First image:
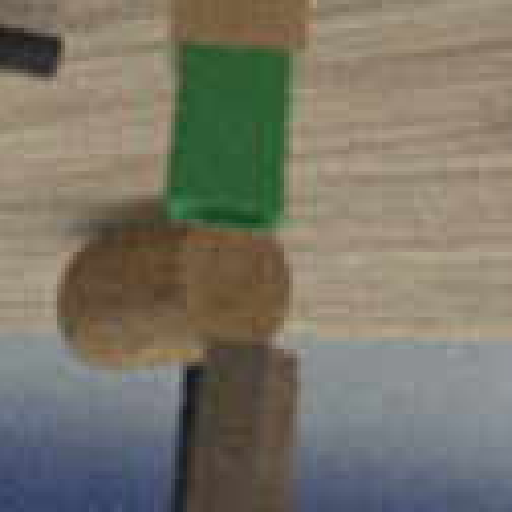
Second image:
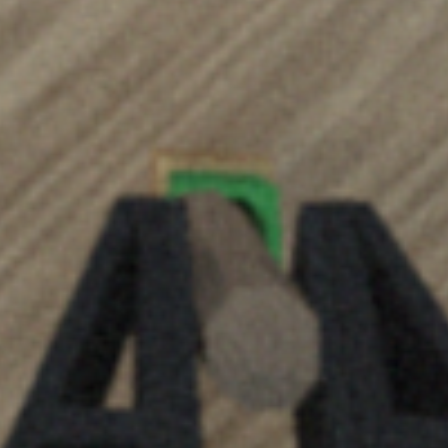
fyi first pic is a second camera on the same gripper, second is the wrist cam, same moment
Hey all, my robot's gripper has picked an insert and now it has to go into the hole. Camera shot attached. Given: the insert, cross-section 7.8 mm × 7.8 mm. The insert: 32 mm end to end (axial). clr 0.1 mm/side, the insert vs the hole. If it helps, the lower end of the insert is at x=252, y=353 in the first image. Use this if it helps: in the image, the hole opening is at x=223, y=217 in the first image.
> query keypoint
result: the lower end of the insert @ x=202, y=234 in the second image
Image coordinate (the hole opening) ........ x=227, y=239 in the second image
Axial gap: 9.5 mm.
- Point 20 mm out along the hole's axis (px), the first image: x=202, y=506
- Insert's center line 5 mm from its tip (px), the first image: x=245, y=425
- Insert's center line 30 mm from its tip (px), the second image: x=259, y=341
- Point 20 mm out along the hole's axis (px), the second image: x=252, y=272
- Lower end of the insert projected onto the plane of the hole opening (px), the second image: x=194, y=221
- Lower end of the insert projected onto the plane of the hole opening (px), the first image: x=259, y=224

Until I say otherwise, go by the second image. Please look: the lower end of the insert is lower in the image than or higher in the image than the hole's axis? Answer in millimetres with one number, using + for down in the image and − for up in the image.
-1.6

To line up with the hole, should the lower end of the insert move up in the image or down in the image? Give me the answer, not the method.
Down

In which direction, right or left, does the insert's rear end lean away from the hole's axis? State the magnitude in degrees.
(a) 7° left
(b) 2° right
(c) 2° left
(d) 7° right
b

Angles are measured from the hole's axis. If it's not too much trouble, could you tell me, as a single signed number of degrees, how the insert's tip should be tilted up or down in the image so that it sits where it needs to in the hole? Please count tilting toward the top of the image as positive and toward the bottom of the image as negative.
-6°

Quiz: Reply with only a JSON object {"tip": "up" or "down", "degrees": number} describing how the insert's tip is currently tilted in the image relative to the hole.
{"tip": "up", "degrees": 6}

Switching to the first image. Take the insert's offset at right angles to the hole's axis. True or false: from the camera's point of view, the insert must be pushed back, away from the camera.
False

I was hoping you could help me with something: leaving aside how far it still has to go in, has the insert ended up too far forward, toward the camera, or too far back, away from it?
back
